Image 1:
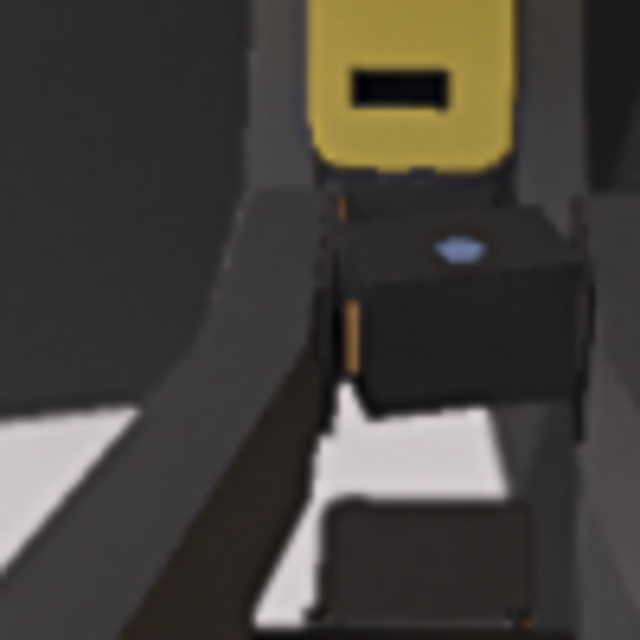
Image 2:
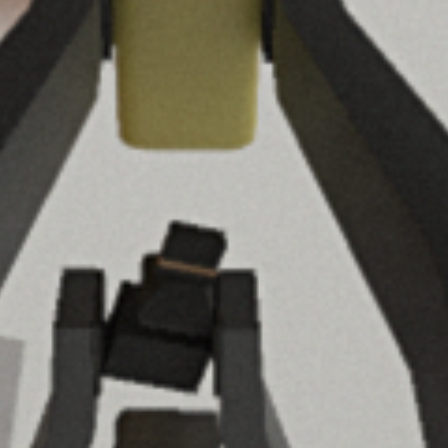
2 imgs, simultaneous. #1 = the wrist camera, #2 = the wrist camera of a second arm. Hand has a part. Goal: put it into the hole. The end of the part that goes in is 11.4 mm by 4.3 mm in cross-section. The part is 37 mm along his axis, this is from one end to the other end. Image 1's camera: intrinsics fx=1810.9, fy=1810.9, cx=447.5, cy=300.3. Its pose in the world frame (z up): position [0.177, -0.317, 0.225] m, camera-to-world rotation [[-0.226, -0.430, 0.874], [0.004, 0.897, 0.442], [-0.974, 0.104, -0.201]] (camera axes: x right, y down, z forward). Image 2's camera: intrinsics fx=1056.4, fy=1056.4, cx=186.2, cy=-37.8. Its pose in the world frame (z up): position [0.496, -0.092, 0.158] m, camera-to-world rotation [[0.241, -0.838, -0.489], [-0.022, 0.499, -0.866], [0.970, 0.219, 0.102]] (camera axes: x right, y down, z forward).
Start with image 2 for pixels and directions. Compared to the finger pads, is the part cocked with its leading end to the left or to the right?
right

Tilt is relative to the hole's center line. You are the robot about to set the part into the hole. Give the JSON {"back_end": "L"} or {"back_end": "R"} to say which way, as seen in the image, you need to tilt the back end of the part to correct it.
{"back_end": "R"}

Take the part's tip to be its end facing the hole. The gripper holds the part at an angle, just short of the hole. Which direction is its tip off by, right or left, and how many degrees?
Right, 15 degrees

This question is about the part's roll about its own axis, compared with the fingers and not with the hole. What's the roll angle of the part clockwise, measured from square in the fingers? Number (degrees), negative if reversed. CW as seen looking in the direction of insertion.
0

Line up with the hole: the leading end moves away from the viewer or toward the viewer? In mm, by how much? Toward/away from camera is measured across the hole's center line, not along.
away, 1 mm

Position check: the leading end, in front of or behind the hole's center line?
in front

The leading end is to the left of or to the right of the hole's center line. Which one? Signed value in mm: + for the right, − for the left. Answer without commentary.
1

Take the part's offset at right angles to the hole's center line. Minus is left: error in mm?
1 mm
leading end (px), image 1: (381, 188)
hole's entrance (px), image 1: (400, 89)
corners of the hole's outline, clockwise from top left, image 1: (350, 69), (450, 70), (449, 108), (351, 106)
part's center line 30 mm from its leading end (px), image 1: (453, 308)
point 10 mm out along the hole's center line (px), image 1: (397, 118)
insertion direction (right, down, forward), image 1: [0.01, -0.44, 0.90]
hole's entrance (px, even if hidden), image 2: (194, 114)
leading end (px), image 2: (199, 232)
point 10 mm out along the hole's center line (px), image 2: (194, 157)
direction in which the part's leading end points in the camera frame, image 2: [0.27, -0.83, -0.49]
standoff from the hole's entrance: 27 mm
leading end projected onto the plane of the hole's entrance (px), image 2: (200, 119)
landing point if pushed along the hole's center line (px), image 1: (391, 100)
